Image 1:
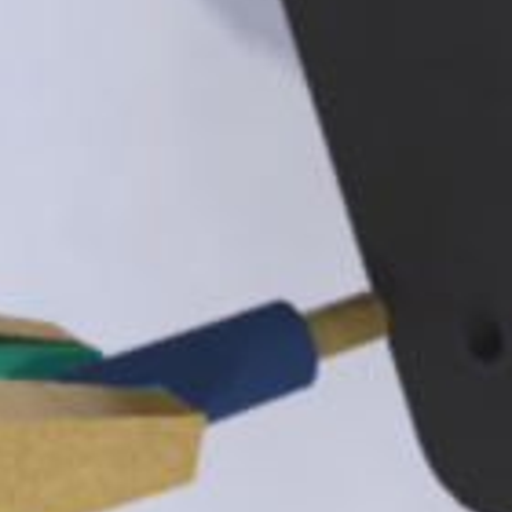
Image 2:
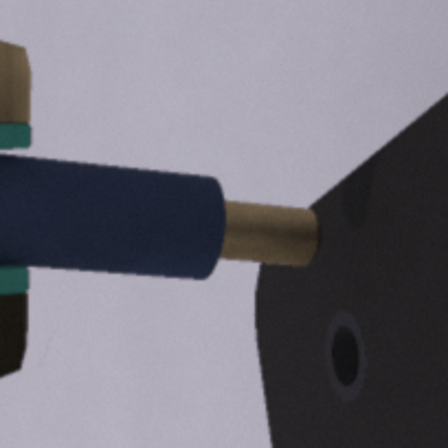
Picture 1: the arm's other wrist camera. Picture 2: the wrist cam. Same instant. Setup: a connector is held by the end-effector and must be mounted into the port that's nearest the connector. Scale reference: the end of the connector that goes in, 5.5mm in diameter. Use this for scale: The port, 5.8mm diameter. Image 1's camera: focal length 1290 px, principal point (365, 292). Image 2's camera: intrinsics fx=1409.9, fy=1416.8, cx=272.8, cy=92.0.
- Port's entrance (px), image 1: (482, 336)
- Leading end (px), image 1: (379, 312)
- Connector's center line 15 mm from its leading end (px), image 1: (258, 355)
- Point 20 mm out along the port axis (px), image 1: (332, 405)
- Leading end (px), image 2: (313, 237)
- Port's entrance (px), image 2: (345, 356)
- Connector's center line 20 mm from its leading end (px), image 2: (113, 219)
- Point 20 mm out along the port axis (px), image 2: (150, 368)
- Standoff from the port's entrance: 4 mm
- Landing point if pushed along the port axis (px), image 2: (349, 237)
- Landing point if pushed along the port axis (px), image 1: (405, 301)
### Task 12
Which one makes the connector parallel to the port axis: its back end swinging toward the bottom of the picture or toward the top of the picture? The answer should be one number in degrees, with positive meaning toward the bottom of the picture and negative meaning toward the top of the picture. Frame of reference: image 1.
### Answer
3
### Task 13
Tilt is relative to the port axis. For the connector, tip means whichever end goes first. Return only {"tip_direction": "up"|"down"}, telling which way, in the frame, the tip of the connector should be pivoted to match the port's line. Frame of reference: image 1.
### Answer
{"tip_direction": "up"}
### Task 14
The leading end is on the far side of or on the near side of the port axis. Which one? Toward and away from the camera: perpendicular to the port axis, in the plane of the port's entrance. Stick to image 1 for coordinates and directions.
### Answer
Far side
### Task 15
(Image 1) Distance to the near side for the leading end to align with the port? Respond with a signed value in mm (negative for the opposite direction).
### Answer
9
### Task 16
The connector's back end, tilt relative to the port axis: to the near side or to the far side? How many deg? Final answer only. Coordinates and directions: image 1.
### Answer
Far side, 5°
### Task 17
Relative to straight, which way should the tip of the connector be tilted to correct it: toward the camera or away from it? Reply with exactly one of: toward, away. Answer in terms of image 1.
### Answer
away
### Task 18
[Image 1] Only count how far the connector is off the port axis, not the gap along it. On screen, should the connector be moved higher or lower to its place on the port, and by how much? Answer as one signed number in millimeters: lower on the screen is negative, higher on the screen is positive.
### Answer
-7 mm
